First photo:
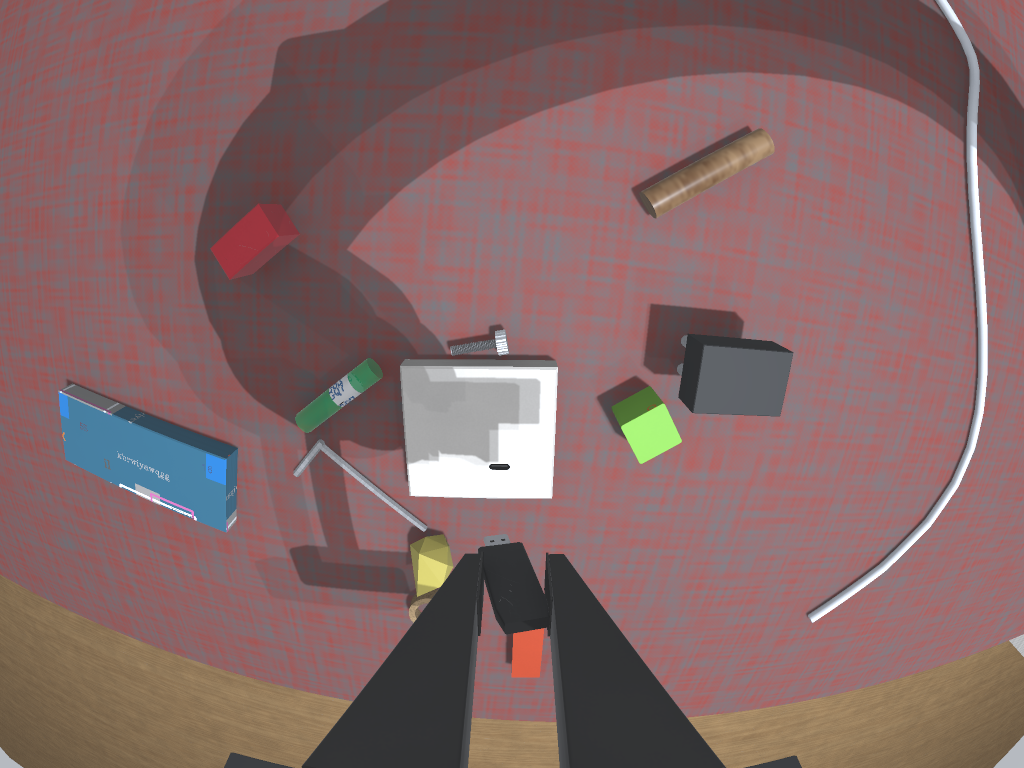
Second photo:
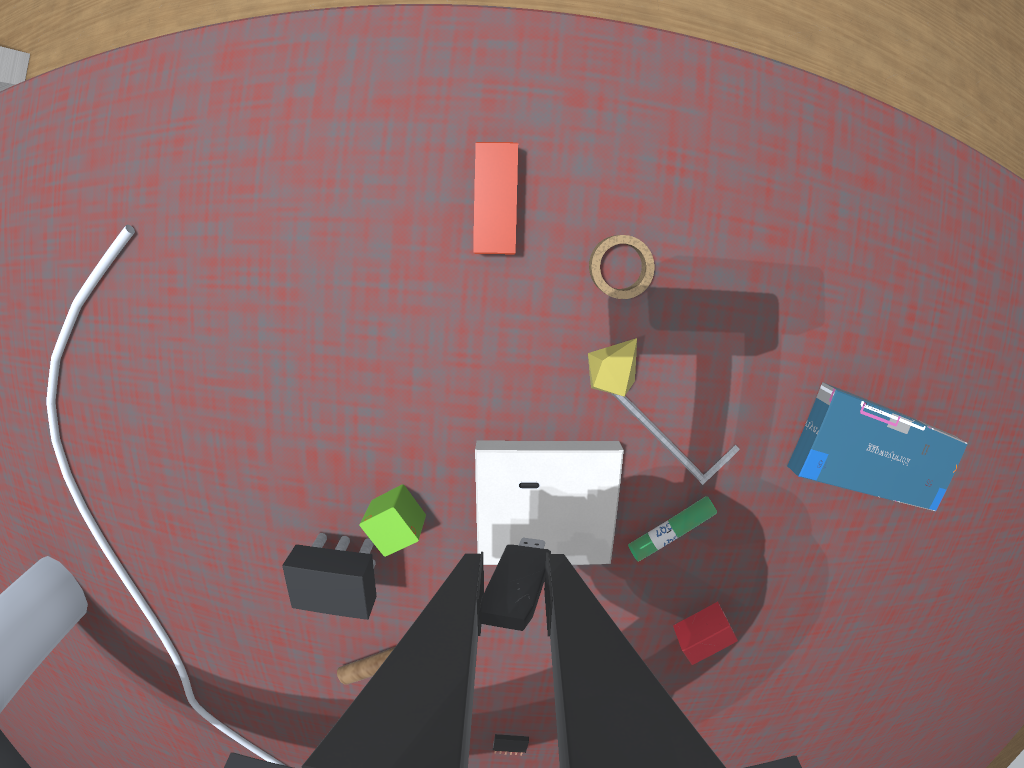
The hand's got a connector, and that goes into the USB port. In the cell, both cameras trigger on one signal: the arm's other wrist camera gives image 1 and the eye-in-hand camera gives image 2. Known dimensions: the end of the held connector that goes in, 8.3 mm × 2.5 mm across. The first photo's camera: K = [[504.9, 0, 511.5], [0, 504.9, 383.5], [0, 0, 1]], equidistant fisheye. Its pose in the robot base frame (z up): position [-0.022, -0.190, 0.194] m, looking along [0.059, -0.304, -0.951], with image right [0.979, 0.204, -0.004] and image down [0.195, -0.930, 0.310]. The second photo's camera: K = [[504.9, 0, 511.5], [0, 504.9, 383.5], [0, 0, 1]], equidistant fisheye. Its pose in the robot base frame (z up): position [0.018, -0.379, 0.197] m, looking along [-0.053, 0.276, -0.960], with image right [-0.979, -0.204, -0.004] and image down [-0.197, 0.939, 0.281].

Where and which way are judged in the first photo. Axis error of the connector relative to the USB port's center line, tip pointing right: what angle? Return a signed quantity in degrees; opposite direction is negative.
-14
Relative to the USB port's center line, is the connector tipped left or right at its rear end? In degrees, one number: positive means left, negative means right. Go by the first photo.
-14
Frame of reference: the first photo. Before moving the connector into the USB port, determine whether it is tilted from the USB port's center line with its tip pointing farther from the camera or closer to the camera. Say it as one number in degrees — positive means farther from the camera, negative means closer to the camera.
0
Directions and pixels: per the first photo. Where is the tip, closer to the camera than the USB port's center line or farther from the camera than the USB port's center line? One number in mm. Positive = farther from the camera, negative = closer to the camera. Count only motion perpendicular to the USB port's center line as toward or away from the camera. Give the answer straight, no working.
2.8
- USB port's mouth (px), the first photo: [499, 466]
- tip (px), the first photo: [495, 537]
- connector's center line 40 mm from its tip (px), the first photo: [526, 622]
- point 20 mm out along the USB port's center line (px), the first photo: [498, 491]
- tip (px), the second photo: [533, 541]
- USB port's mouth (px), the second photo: [529, 485]
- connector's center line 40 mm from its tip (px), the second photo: [502, 618]
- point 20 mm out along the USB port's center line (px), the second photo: [530, 509]
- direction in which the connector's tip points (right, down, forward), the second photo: [0.24, -0.25, 0.94]
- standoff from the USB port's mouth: 45.8 mm
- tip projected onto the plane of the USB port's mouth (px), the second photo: [529, 479]
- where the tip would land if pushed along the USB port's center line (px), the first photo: [499, 472]
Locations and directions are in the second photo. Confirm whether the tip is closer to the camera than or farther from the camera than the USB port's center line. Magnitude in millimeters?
closer, 2.8 mm
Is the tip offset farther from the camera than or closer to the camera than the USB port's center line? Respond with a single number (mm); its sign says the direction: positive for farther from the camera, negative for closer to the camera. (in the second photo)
-2.8
